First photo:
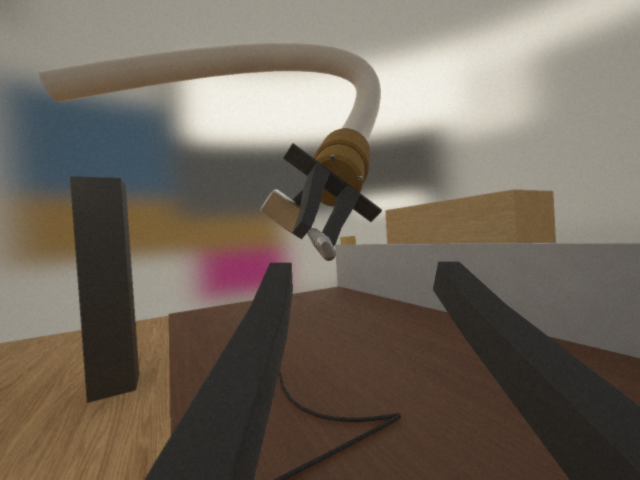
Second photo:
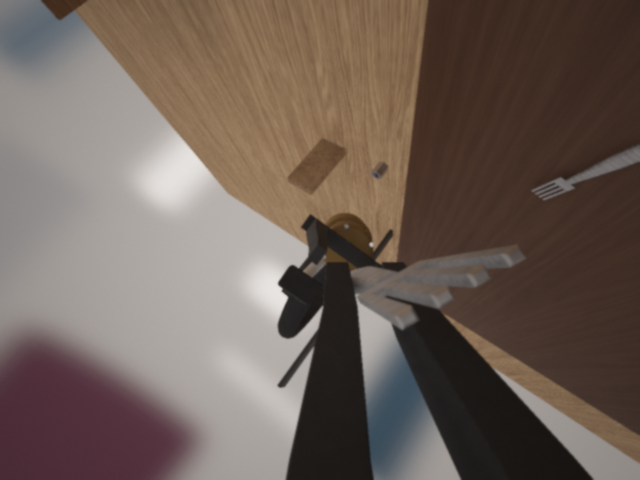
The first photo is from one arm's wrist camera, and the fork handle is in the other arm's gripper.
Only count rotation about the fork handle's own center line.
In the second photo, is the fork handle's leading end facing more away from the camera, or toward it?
Away
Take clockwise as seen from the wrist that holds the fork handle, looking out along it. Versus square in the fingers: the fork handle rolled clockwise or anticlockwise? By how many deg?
29° anticlockwise
